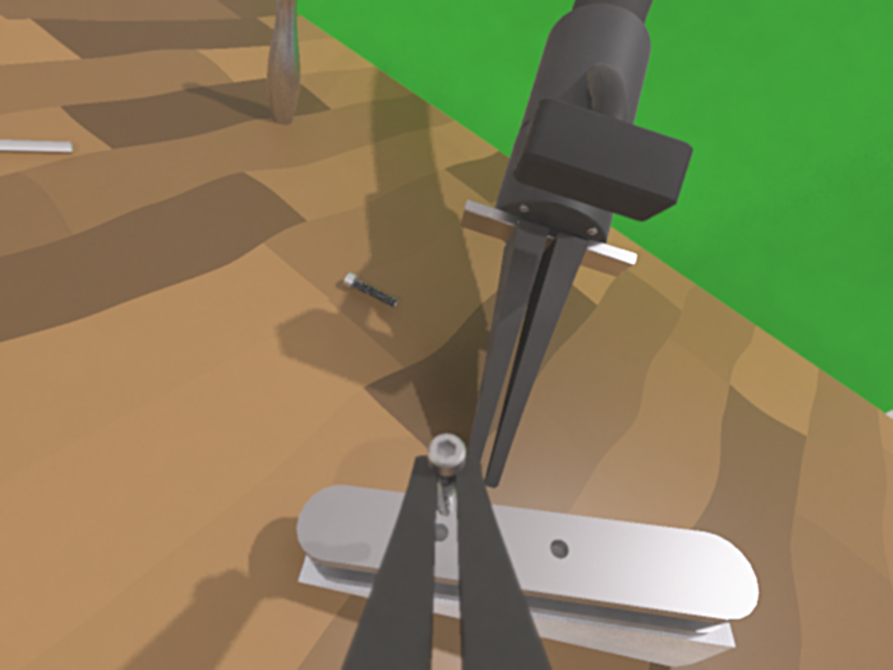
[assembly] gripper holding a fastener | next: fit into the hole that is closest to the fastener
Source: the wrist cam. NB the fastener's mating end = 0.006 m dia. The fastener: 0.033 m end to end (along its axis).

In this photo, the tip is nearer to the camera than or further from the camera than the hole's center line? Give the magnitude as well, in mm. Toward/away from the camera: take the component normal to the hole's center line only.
Nearer, 2.1 mm

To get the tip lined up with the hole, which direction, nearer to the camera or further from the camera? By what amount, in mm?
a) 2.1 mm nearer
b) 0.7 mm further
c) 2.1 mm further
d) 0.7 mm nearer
c

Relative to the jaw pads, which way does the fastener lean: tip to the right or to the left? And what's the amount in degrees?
0 degrees

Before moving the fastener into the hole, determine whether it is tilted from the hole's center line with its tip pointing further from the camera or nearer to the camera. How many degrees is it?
Nearer, 1 degree

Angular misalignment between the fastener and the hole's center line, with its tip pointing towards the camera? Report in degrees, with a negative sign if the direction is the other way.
1

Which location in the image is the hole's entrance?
(439,532)

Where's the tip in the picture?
(446,507)

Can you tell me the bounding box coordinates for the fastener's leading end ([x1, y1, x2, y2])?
[436, 498, 456, 516]

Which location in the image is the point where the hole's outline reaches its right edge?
(448,532)

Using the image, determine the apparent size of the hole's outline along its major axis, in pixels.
19 px

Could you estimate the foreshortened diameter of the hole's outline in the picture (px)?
18 px

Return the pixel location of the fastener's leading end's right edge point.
(456,507)

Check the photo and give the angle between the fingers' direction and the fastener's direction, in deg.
57 degrees

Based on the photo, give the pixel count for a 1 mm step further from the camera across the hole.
3.0

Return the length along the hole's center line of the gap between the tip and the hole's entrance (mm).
26.0 mm

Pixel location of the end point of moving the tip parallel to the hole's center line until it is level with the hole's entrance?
(445,538)
